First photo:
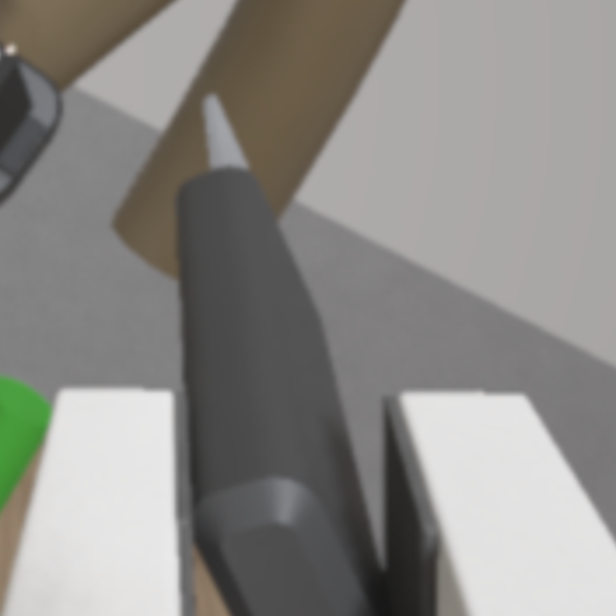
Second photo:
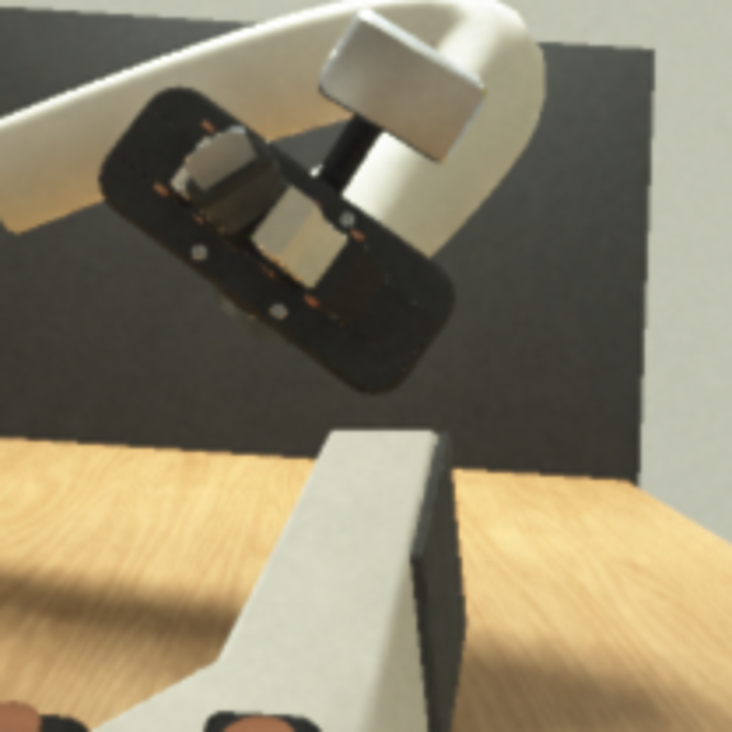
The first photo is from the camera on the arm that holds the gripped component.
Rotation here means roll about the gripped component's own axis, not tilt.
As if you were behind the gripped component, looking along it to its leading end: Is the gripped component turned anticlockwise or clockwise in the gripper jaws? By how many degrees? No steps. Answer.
anticlockwise, 21°

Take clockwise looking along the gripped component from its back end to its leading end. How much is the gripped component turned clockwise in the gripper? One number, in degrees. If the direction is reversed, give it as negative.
-21
